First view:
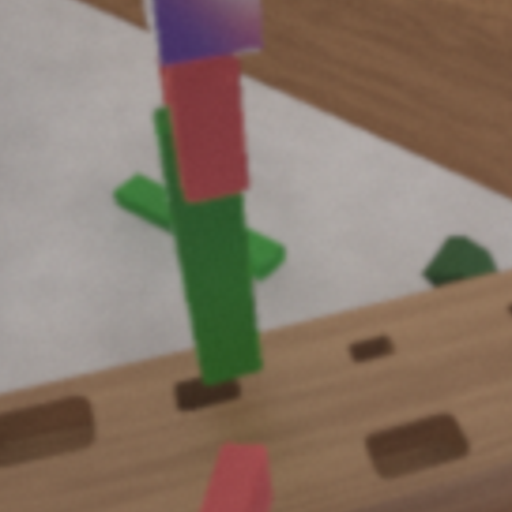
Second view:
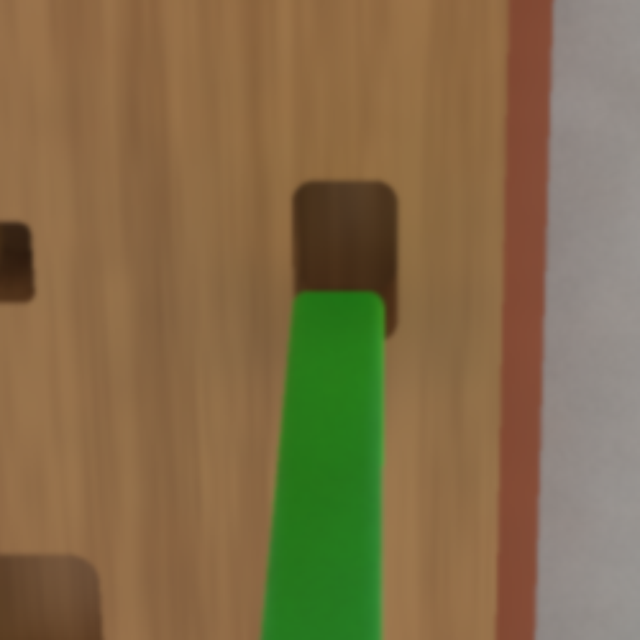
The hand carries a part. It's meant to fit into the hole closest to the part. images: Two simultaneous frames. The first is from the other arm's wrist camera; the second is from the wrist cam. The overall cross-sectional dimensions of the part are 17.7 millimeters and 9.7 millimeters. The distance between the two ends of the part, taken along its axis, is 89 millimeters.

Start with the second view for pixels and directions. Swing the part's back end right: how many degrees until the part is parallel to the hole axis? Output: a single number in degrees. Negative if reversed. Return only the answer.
0
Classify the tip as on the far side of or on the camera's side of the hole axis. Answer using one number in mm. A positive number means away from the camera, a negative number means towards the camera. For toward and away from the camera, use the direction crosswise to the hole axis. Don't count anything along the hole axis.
+8.0
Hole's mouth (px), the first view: [207, 390]
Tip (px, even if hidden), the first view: [231, 367]
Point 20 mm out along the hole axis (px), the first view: [197, 346]
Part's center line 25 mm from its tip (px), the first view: [221, 308]
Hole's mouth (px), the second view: [345, 262]
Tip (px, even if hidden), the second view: [338, 362]
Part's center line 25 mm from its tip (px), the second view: [332, 477]
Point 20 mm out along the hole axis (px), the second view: [341, 343]
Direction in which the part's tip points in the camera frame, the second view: [0.00, -0.38, 0.92]
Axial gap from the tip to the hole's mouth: 8.4 mm
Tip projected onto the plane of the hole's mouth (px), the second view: [340, 328]
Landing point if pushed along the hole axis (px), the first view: [234, 385]
